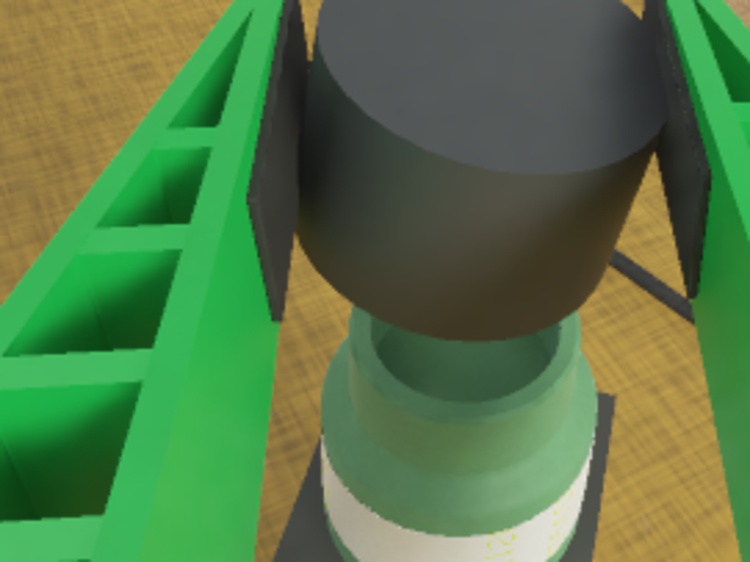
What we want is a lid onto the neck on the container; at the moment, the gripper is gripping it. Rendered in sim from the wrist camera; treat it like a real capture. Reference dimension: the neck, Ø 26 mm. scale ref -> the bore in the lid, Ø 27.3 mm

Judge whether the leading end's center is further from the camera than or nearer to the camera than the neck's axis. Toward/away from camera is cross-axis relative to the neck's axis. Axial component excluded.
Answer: nearer
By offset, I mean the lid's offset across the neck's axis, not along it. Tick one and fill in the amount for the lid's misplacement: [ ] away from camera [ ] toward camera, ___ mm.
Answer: Toward camera, 5.1 mm
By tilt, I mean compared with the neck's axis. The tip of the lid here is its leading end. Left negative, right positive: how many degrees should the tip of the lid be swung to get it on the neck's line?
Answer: 9°
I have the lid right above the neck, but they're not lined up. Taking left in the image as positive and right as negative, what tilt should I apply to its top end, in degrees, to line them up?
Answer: 9°
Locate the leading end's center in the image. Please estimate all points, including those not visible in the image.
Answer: (454, 211)
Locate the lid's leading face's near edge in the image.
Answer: (443, 341)
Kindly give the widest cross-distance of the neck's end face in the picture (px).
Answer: 224 px
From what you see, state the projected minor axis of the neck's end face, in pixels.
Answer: 176 px
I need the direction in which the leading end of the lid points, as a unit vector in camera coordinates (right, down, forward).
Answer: [-0.24, 0.78, 0.58]
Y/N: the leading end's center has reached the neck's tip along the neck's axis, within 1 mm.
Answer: no
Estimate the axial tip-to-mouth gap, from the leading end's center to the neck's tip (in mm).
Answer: 22.2 mm
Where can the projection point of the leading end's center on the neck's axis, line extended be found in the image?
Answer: (476, 176)
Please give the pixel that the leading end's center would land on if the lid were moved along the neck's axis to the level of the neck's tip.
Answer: (445, 358)
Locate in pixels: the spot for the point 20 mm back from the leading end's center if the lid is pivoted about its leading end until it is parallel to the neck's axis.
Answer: (463, 45)
